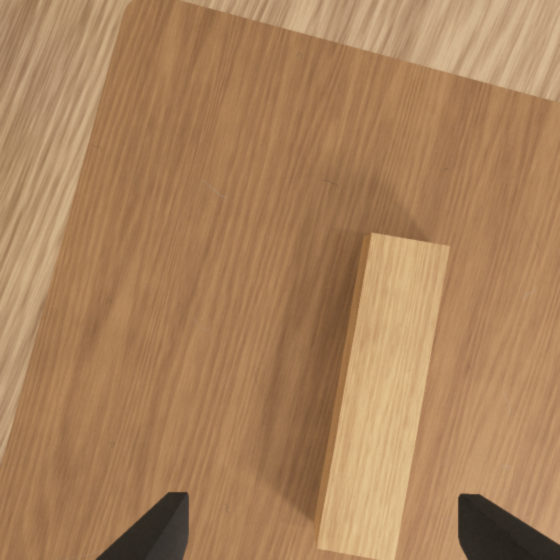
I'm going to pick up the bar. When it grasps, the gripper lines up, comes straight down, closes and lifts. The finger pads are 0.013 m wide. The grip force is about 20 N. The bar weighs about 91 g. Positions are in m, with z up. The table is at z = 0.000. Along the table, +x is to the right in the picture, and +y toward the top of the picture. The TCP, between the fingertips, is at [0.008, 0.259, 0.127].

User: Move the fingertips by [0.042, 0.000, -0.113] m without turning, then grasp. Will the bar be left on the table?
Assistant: No
